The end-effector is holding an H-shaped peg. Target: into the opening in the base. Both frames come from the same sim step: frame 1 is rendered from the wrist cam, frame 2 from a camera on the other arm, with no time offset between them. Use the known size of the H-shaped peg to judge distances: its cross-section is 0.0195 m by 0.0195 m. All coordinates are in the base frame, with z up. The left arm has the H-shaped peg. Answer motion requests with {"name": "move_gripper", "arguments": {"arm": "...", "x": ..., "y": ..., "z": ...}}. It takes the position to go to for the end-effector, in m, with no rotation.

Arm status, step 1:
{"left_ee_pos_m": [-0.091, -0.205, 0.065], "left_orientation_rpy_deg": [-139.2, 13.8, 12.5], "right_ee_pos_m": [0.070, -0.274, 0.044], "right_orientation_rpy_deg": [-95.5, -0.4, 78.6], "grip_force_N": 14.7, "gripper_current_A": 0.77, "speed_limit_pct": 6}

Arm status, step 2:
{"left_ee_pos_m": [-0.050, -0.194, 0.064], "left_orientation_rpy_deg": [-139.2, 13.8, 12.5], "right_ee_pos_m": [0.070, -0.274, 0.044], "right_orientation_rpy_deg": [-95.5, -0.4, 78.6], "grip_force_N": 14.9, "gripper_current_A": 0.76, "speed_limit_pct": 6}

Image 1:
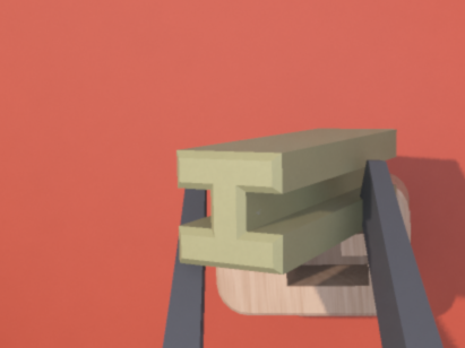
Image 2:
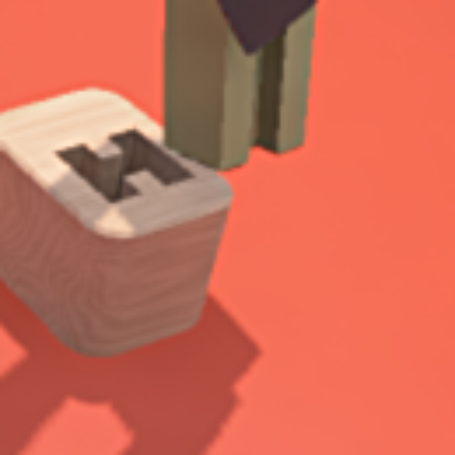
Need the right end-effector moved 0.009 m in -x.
{"name": "move_gripper", "arguments": {"arm": "right", "x": 0.061, "y": -0.274, "z": 0.044}}
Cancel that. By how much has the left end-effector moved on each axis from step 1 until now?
[0.041, 0.011, -0.001]
